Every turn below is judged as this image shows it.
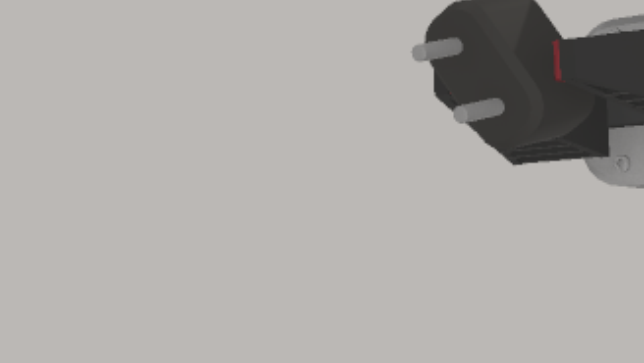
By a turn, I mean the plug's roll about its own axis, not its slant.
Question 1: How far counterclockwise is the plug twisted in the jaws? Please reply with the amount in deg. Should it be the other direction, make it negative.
29
